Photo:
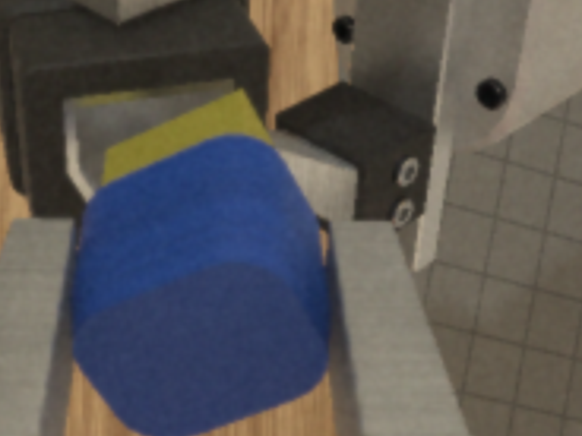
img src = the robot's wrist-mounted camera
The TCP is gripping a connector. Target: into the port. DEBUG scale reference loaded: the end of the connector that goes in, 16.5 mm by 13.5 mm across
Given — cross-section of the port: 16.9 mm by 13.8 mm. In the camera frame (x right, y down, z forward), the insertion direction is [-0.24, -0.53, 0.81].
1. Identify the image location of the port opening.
(151, 150)
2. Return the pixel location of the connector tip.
(201, 164)
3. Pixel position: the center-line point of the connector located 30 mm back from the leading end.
(200, 349)
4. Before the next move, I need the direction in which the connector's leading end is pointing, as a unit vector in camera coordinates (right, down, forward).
[0.01, -0.53, 0.85]
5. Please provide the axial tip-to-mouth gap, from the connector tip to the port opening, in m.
0.005 m
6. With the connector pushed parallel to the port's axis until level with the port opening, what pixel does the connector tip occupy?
(190, 140)
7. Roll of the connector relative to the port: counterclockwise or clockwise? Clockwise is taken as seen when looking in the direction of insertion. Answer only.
counterclockwise
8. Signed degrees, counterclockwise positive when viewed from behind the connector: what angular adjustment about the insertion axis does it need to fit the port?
-28
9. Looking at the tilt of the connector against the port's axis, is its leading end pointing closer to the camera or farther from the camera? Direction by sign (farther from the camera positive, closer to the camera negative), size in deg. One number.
+6
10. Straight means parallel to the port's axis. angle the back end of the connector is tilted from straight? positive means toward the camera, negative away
+6°
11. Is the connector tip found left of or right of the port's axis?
right
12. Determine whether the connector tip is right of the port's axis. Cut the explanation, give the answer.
yes
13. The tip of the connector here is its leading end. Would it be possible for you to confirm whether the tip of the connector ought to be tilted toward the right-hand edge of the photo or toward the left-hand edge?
It ought to be tilted toward the left-hand edge.
